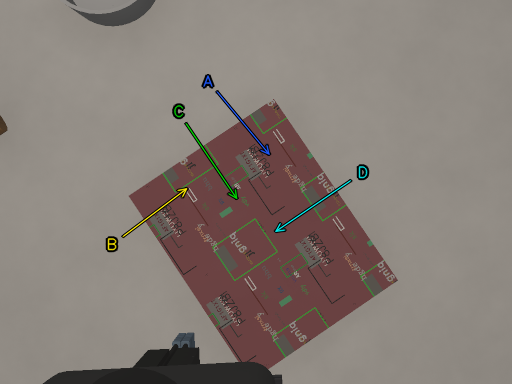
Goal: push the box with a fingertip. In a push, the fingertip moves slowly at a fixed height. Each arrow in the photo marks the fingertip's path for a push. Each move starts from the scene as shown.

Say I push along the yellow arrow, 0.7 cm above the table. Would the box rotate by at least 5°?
Yes.

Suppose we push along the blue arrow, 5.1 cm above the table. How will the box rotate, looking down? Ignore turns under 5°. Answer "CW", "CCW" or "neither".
CW
